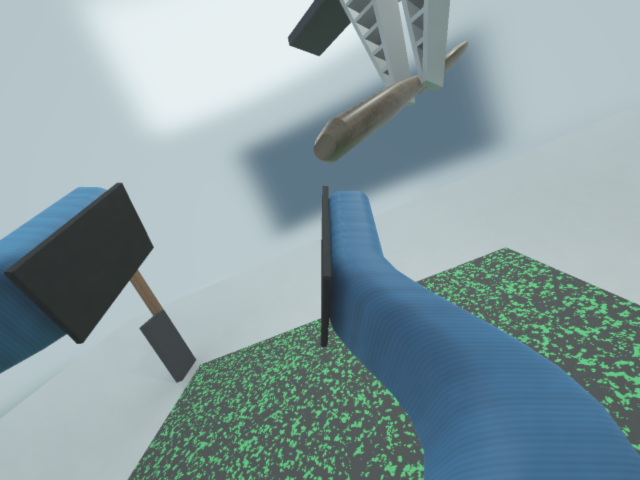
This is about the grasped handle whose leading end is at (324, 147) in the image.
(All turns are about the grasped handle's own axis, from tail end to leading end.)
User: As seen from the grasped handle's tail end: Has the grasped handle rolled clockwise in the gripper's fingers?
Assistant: yes

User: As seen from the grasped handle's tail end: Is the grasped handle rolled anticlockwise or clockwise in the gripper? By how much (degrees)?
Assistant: clockwise, 16°

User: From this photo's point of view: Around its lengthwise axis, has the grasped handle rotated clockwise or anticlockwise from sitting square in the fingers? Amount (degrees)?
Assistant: anticlockwise, 16°

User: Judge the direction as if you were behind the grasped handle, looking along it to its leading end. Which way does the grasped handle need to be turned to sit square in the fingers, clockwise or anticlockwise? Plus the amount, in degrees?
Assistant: anticlockwise, 16°
